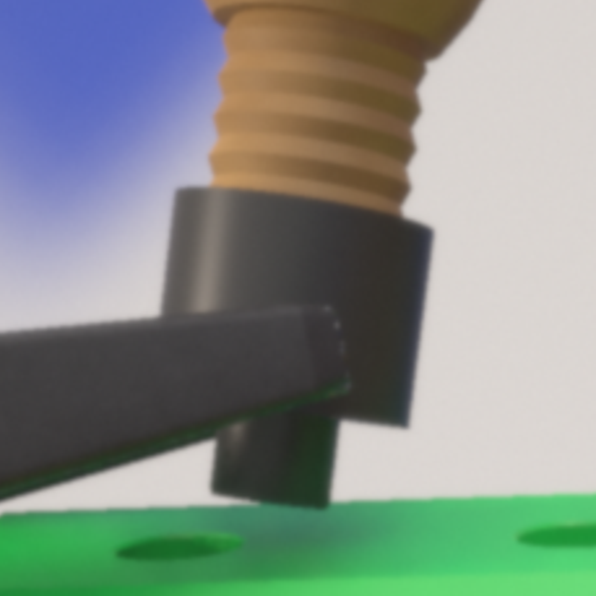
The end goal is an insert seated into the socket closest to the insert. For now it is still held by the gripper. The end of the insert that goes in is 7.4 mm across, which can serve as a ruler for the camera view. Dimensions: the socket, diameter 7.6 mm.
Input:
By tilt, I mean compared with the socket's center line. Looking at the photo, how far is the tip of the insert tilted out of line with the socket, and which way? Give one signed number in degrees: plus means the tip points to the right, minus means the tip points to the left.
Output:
-12°

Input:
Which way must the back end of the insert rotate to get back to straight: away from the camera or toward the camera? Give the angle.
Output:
Toward the camera, 8°

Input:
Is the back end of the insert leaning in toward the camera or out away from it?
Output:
away

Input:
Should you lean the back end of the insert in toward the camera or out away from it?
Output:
toward

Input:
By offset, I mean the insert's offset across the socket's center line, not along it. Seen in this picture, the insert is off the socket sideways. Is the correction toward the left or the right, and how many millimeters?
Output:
Toward the left, 5.6 mm

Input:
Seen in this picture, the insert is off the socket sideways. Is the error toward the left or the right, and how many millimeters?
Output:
Toward the right, 5.6 mm

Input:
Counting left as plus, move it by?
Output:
5.6 mm
